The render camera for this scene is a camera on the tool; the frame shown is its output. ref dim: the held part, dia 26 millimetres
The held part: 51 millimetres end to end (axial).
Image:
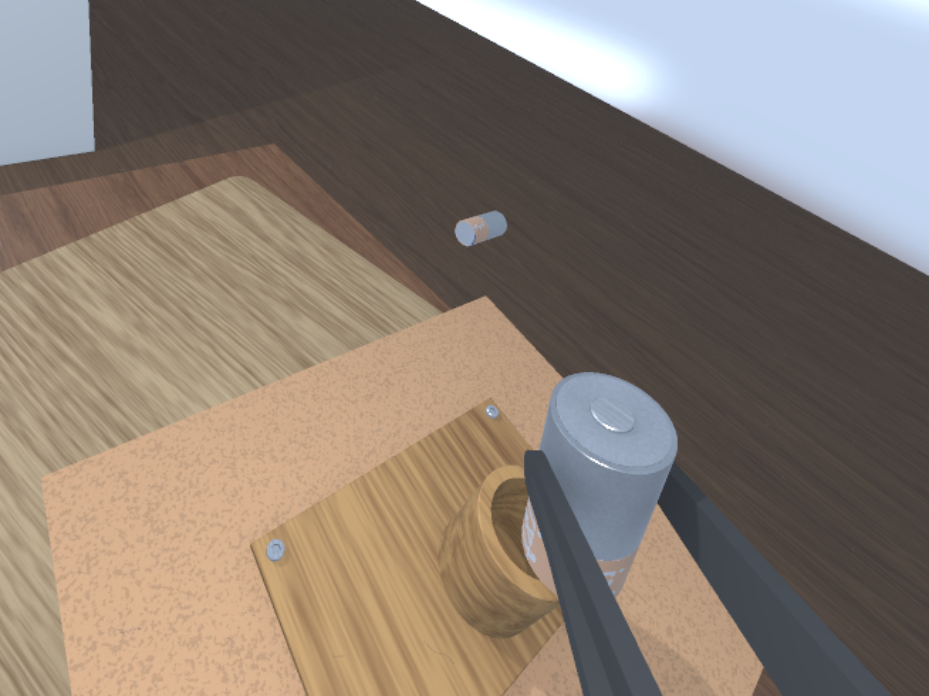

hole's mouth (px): (533, 525)
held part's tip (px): (571, 548)
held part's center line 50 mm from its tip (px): (611, 416)
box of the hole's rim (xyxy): [491, 477, 576, 581]
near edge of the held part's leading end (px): (540, 581)
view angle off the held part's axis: 33°
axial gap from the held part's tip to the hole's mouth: 12.6 mm
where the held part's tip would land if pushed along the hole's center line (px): (549, 566)
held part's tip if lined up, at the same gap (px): (553, 507)
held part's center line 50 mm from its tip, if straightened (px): (688, 454)
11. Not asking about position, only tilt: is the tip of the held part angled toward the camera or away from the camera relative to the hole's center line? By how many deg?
away, 9°
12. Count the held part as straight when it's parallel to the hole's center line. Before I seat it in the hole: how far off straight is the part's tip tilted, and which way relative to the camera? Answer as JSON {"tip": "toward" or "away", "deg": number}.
{"tip": "away", "deg": 9}
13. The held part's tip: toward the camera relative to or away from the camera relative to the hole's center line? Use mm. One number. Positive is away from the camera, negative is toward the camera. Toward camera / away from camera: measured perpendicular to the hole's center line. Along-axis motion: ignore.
-3.3
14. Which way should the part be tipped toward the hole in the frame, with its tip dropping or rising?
rising
